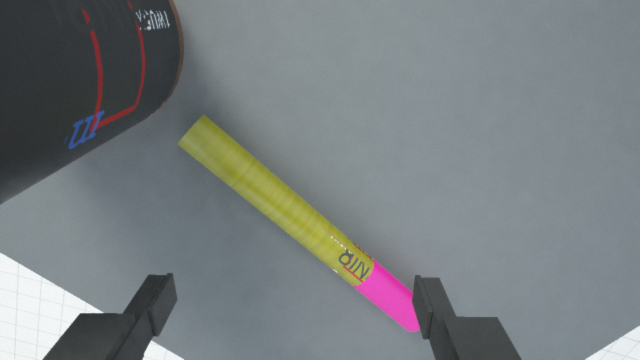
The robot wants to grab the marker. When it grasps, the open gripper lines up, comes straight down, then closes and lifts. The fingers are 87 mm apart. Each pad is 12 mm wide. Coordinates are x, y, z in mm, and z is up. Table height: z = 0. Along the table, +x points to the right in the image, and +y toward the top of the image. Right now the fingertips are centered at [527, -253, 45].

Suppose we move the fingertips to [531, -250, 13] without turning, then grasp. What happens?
It slips out of the fingers as they lift.
